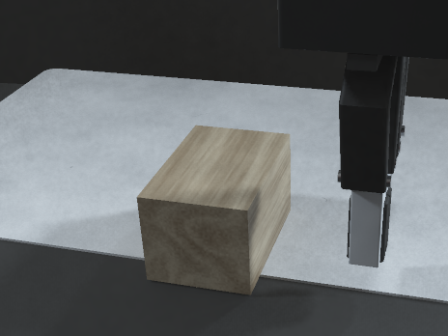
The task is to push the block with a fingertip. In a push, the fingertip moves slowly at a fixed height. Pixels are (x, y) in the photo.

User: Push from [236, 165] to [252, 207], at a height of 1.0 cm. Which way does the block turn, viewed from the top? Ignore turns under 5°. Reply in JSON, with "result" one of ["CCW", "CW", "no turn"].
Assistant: {"result": "CW"}

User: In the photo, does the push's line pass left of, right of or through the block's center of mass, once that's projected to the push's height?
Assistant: Right of it

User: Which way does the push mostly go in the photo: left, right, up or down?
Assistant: down
